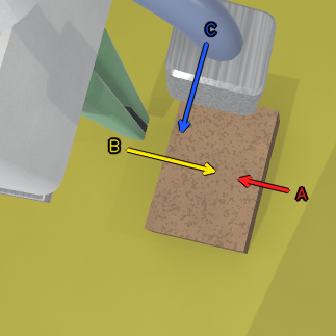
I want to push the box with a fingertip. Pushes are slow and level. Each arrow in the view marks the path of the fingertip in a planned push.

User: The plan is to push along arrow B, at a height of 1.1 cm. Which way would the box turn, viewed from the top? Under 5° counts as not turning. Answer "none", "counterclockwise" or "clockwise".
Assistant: none
